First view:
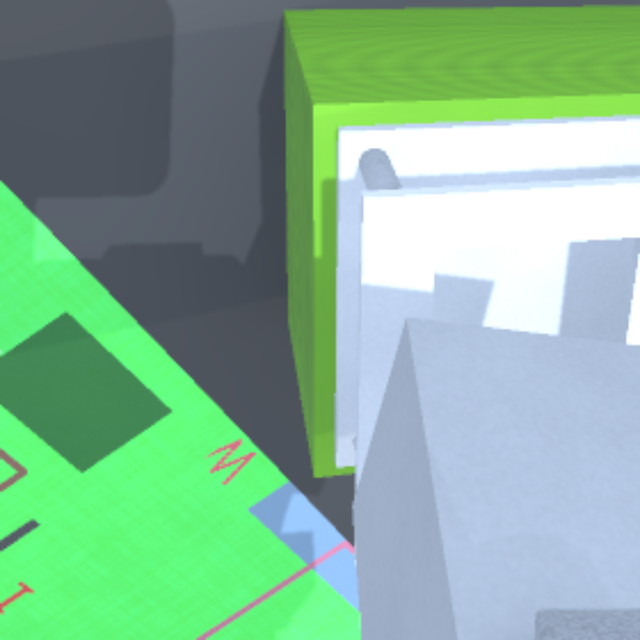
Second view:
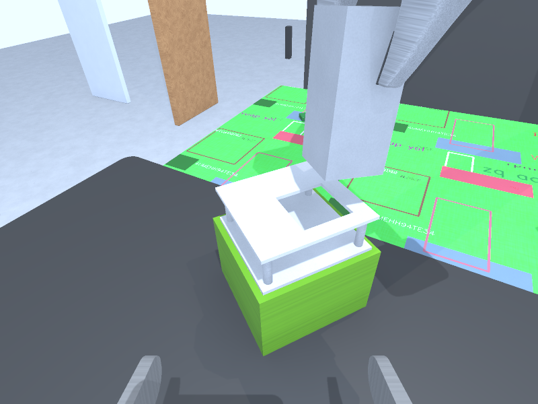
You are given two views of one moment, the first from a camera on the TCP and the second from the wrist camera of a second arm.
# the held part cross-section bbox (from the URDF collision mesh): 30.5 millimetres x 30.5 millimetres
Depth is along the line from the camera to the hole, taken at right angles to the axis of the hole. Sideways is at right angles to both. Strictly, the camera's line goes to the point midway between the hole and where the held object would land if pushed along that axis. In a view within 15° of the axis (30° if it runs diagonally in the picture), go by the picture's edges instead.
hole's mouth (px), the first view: (531, 334)
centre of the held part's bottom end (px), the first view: (497, 428)
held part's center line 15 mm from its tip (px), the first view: (520, 523)
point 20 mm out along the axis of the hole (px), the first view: (577, 418)
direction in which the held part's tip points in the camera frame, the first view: [-0.12, -0.49, 0.86]
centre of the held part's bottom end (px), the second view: (340, 164)
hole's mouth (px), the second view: (313, 204)
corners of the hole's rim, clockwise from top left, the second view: (275, 197), (321, 183), (353, 212), (303, 230)
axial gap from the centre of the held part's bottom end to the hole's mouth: 24 mm
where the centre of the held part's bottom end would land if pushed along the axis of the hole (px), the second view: (335, 201)
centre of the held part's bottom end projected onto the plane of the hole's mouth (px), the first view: (452, 322)
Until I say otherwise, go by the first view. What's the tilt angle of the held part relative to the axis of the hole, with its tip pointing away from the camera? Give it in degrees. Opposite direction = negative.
-2
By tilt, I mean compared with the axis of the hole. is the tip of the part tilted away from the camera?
no
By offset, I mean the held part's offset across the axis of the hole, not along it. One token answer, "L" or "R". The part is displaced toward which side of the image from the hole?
L
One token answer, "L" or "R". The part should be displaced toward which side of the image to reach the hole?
R
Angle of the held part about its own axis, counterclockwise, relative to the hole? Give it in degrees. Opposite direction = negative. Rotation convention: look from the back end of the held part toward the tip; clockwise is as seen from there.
-10
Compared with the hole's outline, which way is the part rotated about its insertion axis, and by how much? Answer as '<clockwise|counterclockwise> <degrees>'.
clockwise 10
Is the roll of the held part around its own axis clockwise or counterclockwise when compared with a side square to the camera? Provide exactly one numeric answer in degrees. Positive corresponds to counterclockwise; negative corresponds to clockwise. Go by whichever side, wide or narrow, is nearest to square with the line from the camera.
-26
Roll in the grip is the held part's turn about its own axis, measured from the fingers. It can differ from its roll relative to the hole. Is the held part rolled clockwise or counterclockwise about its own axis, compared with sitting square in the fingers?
clockwise
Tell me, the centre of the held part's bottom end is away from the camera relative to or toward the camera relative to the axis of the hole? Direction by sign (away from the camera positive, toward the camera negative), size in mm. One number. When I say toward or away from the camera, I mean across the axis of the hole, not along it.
-8
